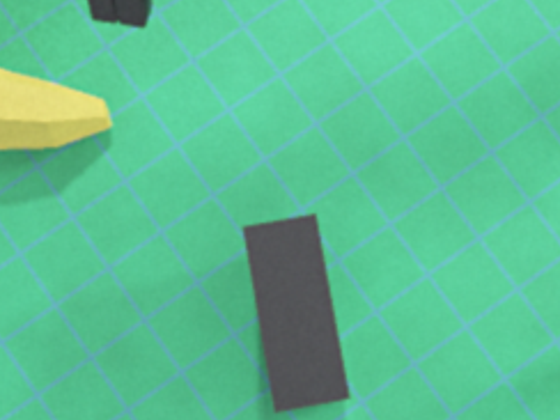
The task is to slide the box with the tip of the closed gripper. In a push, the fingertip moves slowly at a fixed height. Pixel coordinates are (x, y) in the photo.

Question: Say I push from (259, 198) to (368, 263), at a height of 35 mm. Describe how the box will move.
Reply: It slides, and turns clockwise by about 35° (seen from above).
